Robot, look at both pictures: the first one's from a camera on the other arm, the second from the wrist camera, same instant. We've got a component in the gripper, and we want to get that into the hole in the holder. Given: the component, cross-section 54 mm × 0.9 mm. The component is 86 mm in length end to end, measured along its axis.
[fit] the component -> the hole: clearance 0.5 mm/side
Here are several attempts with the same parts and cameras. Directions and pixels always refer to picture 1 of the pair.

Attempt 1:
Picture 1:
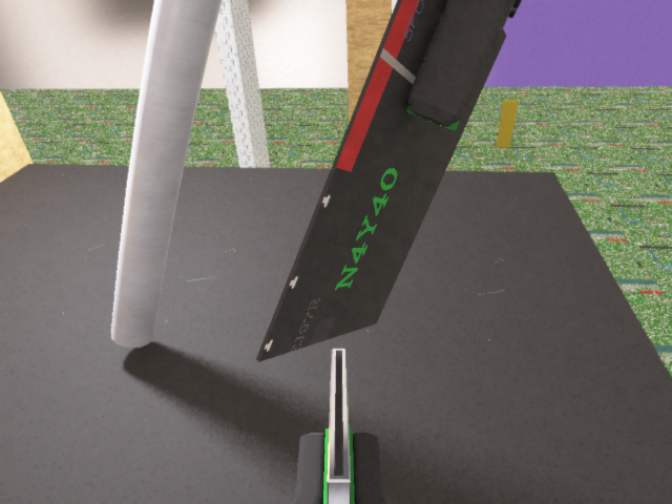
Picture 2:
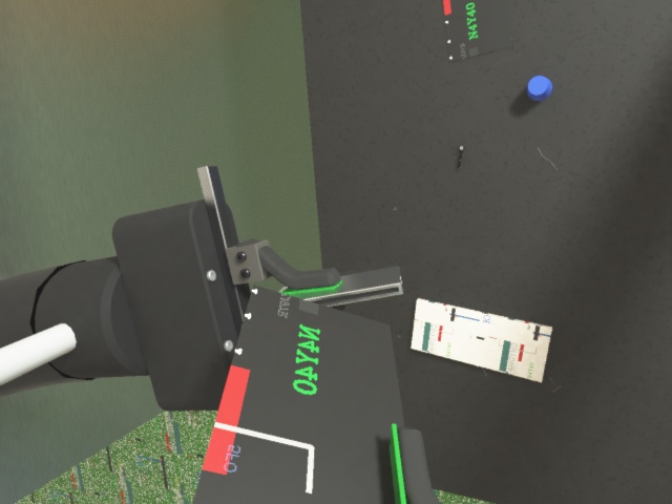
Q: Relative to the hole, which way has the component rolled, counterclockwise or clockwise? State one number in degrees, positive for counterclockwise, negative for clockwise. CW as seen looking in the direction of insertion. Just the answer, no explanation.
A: -33
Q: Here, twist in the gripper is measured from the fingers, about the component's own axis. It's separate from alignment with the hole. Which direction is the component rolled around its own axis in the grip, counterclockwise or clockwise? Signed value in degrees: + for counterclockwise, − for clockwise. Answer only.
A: -20
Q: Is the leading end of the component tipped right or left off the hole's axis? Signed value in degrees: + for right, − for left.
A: -22
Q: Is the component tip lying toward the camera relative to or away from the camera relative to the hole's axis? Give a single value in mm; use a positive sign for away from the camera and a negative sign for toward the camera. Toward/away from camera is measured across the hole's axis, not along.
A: -1.0
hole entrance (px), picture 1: [338, 399]
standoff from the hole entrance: 17.8 mm

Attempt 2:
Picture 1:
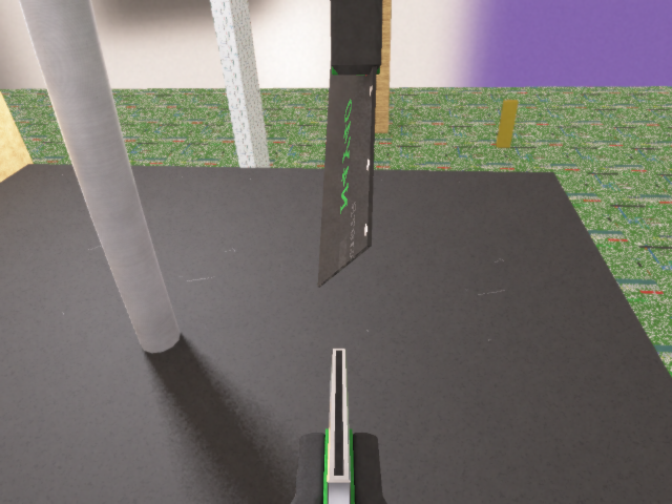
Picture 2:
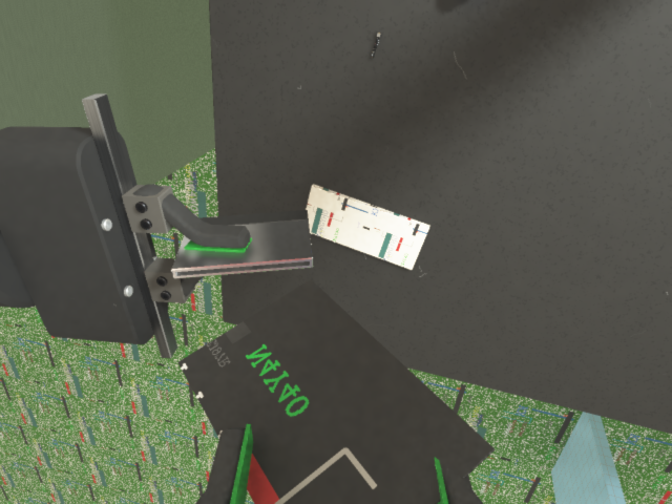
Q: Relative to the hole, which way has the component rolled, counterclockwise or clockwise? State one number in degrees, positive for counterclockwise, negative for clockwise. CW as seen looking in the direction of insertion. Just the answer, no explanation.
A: +12
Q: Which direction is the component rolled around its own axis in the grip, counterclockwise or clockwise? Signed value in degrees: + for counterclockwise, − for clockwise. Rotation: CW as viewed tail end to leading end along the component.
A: +13
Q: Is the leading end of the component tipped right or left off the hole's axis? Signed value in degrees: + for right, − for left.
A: -3
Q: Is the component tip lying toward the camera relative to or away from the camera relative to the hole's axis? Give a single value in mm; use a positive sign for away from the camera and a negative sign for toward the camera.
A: +4.0
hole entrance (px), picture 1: [338, 399]
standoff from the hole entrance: 33.7 mm

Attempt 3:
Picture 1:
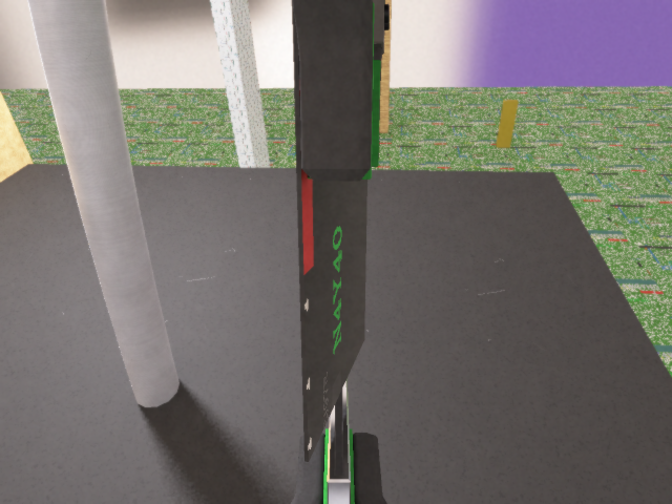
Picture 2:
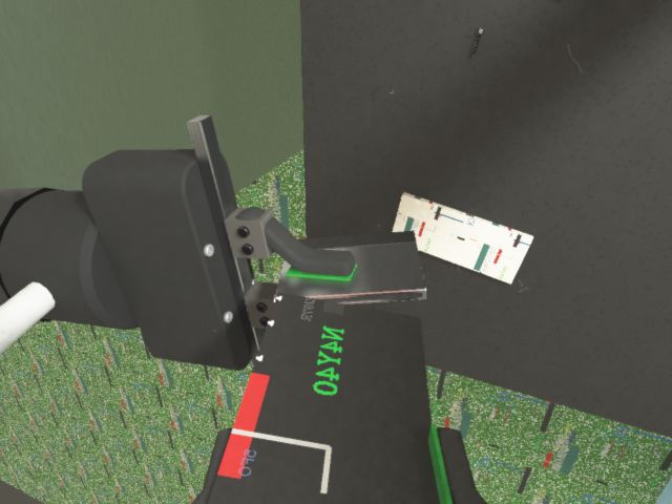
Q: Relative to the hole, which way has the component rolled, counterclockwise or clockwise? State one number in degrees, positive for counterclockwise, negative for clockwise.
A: -15
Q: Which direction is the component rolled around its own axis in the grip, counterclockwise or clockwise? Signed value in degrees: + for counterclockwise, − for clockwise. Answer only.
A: -9
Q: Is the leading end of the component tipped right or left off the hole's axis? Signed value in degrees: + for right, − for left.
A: 0
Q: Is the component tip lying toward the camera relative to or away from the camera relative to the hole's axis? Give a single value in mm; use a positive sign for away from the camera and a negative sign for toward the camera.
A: 0.0
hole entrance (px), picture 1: [338, 399]
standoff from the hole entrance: 3.1 mm

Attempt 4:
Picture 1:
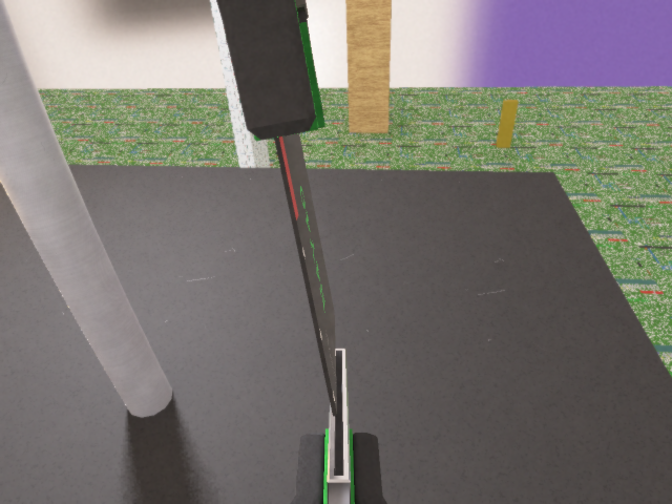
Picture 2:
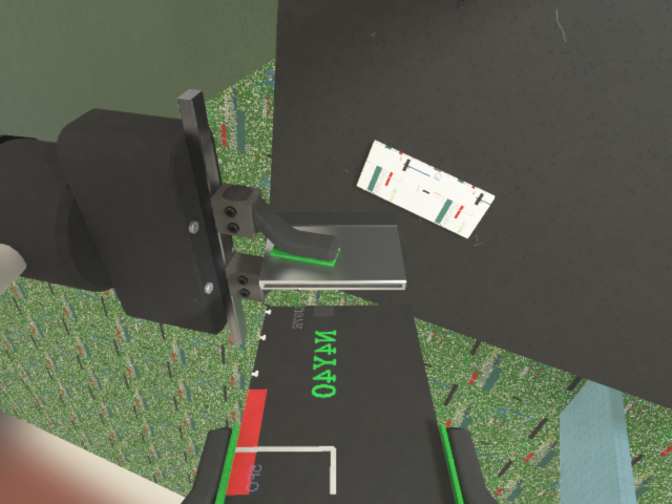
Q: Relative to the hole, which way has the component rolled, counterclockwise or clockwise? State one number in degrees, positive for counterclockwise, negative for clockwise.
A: +1
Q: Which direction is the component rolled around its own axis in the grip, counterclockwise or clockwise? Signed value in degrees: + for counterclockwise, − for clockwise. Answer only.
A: +1
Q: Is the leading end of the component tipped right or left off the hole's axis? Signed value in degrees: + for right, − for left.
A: +10
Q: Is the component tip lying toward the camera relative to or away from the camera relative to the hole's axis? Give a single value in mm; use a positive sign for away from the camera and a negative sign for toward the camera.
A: +2.3
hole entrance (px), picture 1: [338, 399]
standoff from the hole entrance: 11.9 mm
